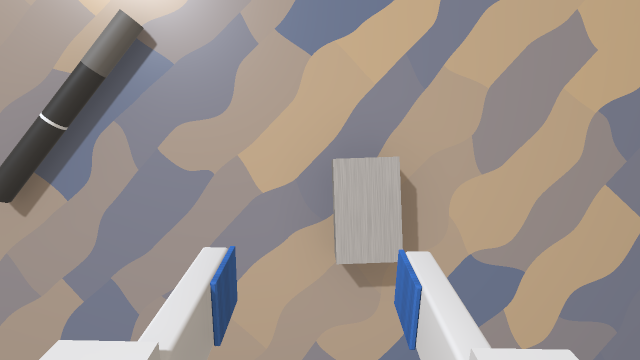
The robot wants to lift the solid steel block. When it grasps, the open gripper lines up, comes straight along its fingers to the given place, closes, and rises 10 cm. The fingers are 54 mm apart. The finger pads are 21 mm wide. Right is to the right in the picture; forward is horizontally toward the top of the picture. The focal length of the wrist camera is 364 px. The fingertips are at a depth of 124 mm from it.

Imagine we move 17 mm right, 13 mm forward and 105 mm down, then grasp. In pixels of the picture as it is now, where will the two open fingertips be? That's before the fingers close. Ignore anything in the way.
(301, 209) and (387, 210)

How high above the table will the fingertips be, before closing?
11 mm

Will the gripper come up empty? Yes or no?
Yes
